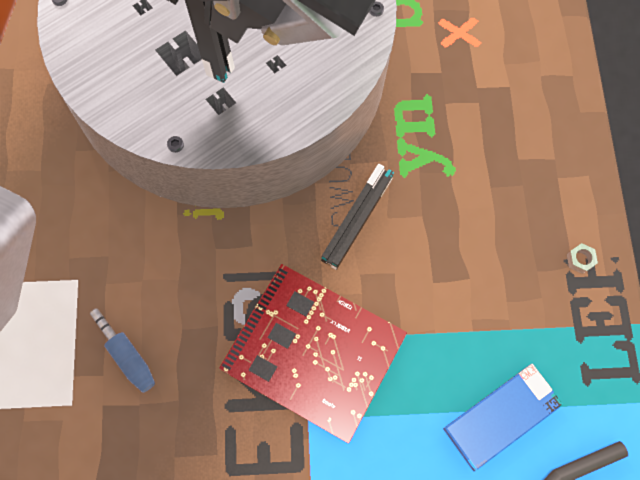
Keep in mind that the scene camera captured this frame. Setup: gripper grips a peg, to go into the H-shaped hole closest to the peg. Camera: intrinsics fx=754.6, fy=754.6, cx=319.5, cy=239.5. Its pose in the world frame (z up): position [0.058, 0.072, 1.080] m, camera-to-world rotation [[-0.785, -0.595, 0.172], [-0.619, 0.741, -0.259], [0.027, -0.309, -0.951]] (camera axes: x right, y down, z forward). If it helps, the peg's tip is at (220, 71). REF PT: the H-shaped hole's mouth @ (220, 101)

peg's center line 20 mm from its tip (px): (211, 35)
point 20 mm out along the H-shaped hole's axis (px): (215, 72)
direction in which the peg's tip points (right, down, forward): [0.03, 0.38, 0.93]
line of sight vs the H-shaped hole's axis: 29 deg
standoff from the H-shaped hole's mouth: 13.2 mm
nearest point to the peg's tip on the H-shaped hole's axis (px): (217, 82)
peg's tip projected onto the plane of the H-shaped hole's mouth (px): (224, 90)
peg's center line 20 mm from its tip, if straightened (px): (214, 39)
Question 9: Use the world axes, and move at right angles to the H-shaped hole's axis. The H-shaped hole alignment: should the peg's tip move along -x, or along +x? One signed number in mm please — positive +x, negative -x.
-1.8
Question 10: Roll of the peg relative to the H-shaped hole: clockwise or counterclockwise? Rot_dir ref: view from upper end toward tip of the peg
counterclockwise
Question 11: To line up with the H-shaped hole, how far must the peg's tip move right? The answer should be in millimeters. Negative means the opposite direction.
-1.9
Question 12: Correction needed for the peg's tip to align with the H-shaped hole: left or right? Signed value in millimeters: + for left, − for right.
1.9
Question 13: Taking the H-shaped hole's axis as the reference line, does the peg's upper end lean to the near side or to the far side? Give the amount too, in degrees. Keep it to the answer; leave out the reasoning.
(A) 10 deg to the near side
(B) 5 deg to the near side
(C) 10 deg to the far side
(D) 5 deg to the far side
D
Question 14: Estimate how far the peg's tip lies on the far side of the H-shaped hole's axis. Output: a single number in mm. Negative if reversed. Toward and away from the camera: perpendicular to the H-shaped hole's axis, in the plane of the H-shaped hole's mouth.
3.9
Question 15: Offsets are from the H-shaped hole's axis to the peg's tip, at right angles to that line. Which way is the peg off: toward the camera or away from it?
Away from the camera, 3.9 mm.
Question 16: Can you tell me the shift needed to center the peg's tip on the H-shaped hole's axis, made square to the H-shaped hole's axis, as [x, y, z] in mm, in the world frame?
[-1.8, 3.9, 0.0]
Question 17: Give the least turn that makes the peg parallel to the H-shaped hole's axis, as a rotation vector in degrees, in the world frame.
[-1, -5, 0]
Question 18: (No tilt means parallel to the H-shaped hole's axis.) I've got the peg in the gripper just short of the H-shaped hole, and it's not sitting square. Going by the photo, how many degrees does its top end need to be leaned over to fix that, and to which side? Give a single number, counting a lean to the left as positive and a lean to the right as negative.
-2°
